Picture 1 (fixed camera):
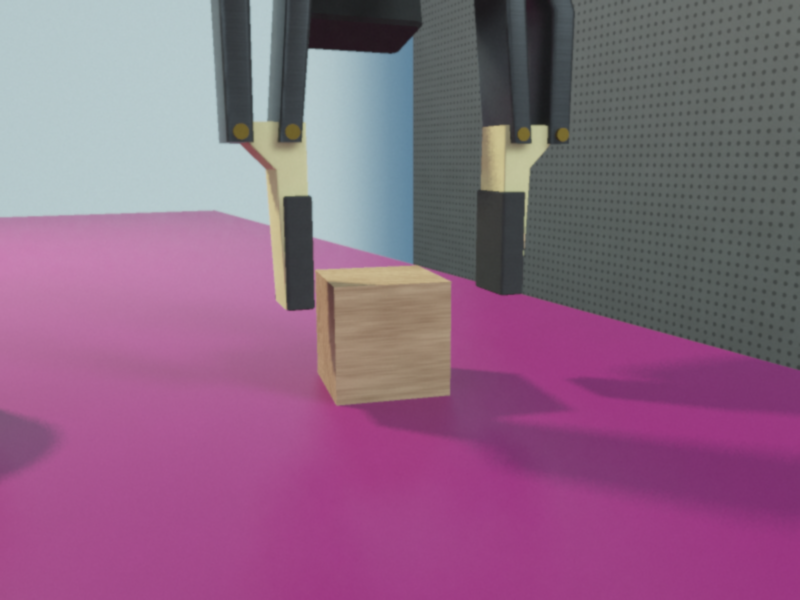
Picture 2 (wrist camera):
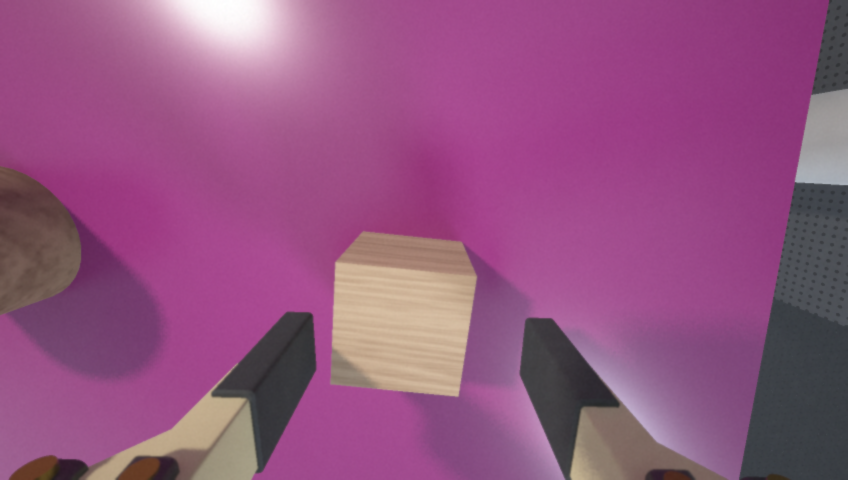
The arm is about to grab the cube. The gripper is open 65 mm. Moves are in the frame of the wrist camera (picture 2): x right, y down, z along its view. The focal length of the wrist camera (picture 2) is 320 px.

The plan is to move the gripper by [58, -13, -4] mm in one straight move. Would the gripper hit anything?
Yes.

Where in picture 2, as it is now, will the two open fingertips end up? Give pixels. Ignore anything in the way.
[503, 303] and [717, 308]

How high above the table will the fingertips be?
32 mm

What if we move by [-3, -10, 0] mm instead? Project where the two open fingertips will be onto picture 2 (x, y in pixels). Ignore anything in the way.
[307, 311] and [513, 316]

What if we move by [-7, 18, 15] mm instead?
[311, 379] and [490, 383]
